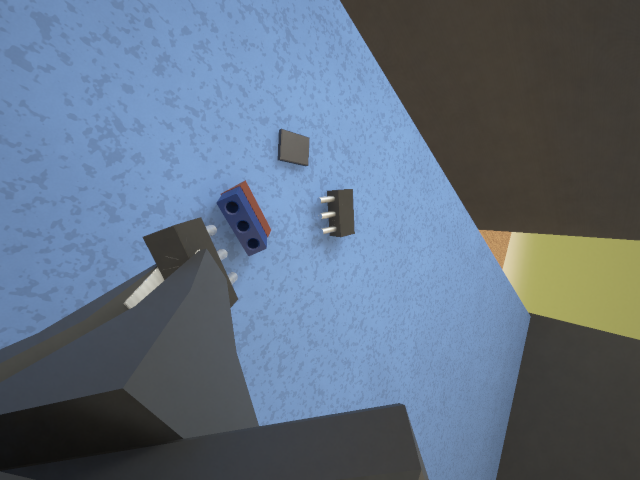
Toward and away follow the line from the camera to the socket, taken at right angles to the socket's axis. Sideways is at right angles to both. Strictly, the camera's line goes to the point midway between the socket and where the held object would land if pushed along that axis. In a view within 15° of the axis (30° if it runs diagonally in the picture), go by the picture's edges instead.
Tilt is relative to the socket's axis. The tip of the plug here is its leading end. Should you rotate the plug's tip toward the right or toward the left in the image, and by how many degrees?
Toward the left, 18°
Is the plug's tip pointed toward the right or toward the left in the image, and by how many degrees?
Toward the right, 18°
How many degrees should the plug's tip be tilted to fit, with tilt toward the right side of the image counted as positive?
-18°
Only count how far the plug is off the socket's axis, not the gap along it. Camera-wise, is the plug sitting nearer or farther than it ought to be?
farther
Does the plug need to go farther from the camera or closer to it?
Closer to the camera, by 5 mm.
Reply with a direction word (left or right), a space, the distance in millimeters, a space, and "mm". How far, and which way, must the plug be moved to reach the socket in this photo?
right 6 mm
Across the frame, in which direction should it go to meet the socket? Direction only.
right
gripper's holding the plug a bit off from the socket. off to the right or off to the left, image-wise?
to the left
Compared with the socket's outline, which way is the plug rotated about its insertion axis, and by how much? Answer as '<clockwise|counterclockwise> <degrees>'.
clockwise 2
